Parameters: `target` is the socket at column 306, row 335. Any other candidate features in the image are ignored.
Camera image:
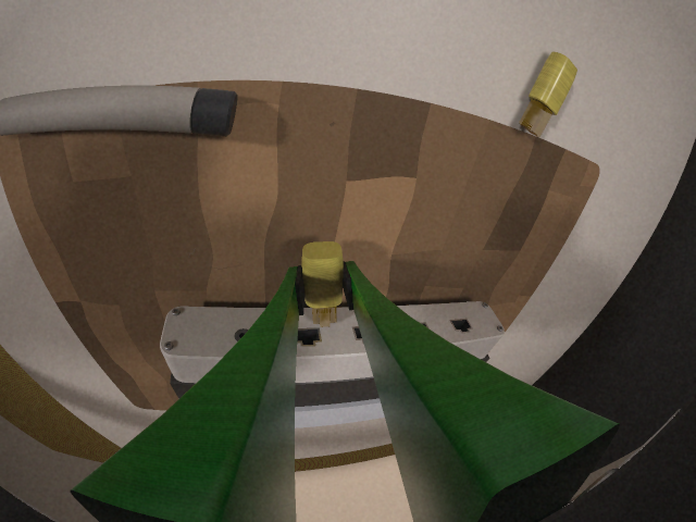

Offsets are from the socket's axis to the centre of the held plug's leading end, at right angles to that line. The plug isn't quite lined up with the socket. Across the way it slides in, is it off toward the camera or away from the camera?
away
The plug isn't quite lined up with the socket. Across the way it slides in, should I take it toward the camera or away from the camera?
toward
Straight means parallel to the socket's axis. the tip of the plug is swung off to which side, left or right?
right
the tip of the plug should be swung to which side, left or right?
left
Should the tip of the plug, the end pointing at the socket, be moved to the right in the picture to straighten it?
No
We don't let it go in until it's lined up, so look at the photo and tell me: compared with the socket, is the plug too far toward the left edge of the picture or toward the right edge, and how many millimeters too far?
Toward the right edge, 7 mm
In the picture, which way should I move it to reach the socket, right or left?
left
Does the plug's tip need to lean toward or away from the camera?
It needs to lean toward the camera.
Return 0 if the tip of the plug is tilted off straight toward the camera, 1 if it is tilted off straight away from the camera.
1
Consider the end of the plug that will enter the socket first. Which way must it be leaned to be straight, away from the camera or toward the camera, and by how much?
Toward the camera, 3°
